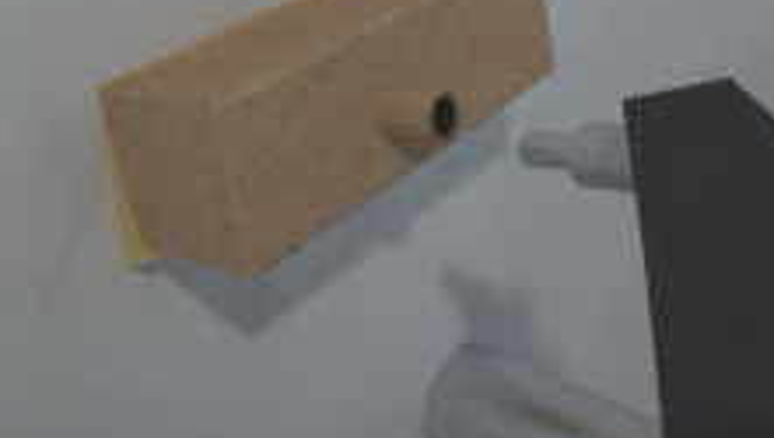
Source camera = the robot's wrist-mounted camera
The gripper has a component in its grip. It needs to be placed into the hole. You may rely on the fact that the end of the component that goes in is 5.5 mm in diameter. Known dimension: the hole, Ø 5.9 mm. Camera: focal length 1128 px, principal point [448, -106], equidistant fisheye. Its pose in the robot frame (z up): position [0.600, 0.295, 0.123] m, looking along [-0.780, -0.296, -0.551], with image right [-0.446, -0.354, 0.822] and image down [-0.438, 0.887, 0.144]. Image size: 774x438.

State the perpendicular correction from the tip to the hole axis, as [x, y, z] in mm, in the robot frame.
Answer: [7.1, -1.7, -1.2]

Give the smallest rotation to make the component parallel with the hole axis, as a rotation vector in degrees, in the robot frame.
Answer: [1, -2, -1]

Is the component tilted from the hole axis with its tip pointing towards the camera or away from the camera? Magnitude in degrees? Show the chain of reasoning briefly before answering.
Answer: Tip at [526, 147]
10 mm back along its center line: [582, 153]
If it were straight, that would be at [584, 152]
The difference has a component of 1.6 px towards the camera
At about 3.39 px/mm, that's 1.6 / 3.39 = 0.5 mm
Its tail end leans asin(0.5 / 10) = 3° that way, so its tip points away from the camera
Answer: 3° away

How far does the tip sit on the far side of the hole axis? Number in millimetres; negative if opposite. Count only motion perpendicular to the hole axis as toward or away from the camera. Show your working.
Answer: Tip at [526, 147], hole at [444, 117]
Gap along the axis ≈ 10.8 mm
Pushed straight in, it lands at [467, 141]
Its miss has a component of 25.3 px away from the camera
Scale that way ≈ 3.85 px/mm
Offset = 25.3 / 3.85 = 6.6 mm
Answer: 6.6

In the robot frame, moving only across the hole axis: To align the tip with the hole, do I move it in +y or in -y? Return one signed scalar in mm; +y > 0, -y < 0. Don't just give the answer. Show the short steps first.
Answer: Move down in the image ≈ -3.4 mm, along [-0.22, 0.96, 0.17]
Move away from the camera ≈ -6.6 mm, along [-0.97, -0.24, 0.09]
y: -3.4 × 0.96 + -6.6 × -0.24 = -1.7 mm
Answer: -1.7
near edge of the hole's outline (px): [432, 115]
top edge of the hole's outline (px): [446, 97]
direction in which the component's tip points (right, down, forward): [-0.77, 0.05, 0.63]
